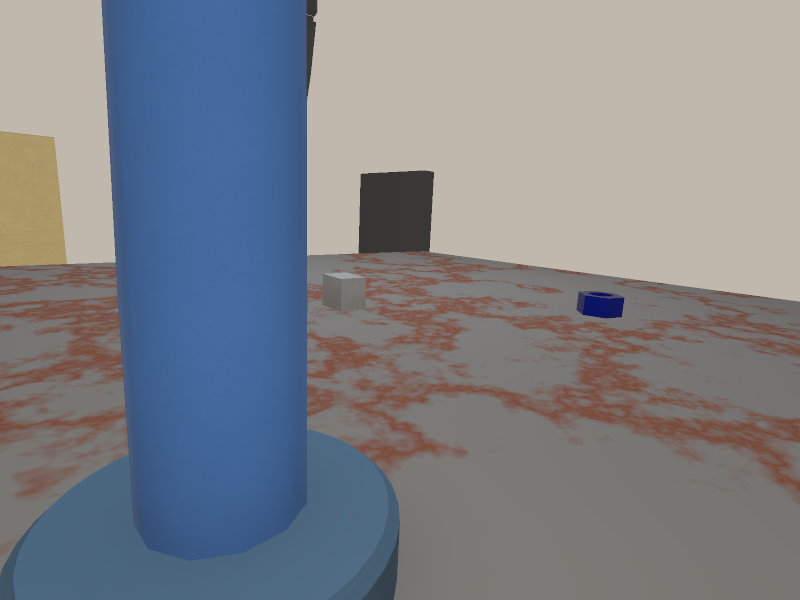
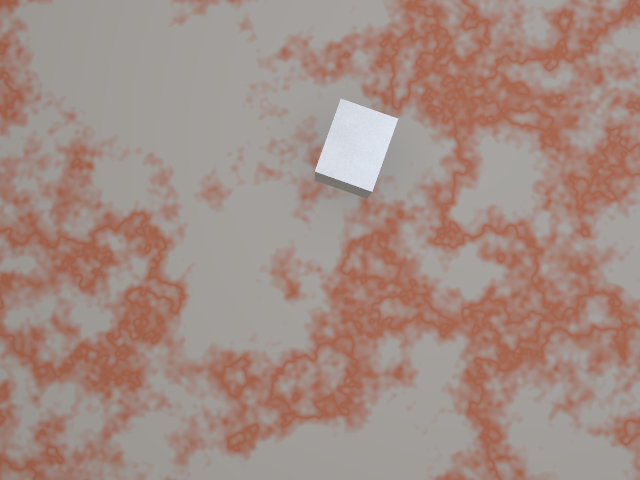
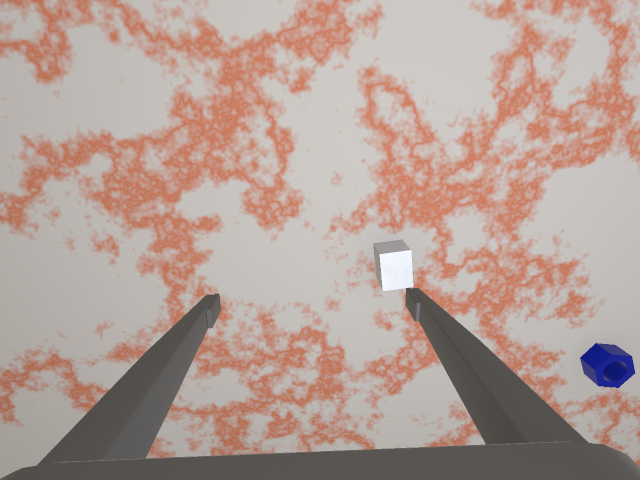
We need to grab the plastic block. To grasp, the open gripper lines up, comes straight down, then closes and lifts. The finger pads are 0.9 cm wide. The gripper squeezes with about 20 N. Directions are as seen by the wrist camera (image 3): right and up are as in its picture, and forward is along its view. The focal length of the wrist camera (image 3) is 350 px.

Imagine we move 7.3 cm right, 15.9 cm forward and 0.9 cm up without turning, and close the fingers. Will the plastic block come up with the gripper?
Yes

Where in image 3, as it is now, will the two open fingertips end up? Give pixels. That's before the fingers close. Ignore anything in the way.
(351, 260) and (442, 258)

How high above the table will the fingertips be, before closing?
2.0 cm
